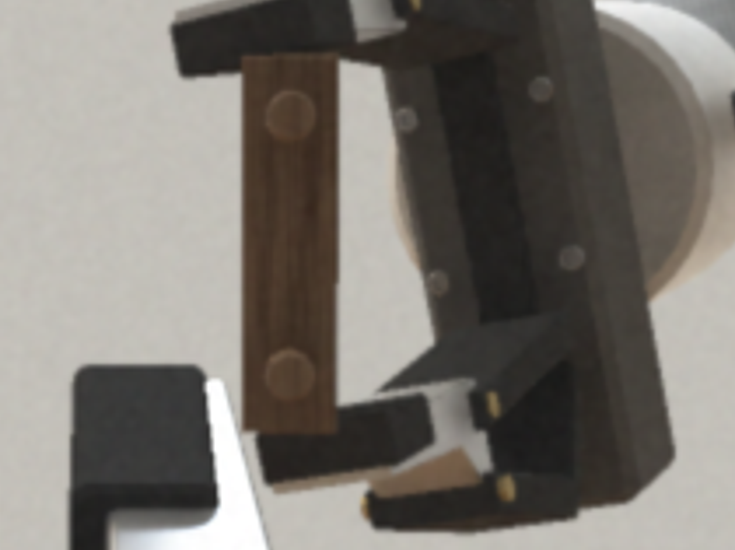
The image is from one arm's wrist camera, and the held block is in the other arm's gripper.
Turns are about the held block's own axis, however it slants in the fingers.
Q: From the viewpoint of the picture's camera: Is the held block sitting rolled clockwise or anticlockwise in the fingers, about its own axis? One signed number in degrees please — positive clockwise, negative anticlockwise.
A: +12
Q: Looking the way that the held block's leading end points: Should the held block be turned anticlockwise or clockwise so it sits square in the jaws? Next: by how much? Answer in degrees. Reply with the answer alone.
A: clockwise, 12°
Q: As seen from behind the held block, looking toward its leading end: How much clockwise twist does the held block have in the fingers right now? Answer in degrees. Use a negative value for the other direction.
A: -12
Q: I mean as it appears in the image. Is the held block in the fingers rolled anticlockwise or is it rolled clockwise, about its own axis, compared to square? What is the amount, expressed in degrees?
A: clockwise, 12°
